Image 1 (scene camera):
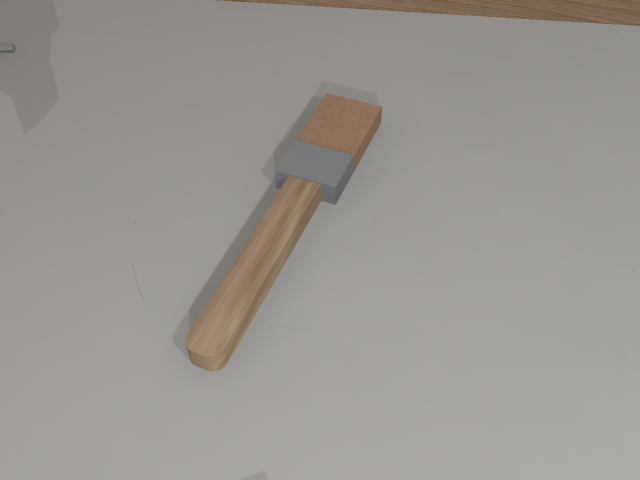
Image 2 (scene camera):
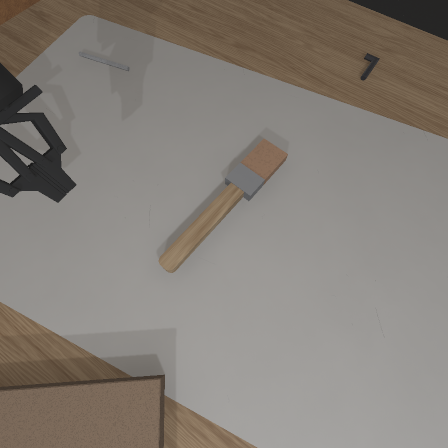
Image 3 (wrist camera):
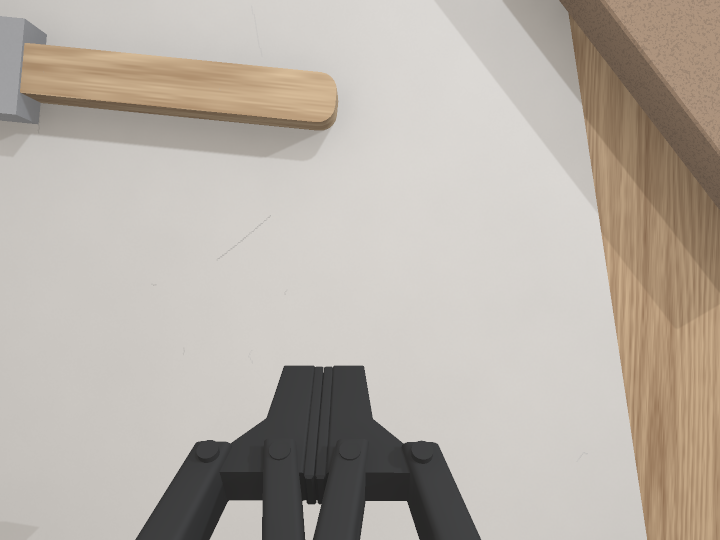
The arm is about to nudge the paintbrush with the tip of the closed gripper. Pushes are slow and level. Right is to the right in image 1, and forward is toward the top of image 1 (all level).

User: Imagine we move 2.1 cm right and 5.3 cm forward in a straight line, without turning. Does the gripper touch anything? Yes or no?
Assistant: No
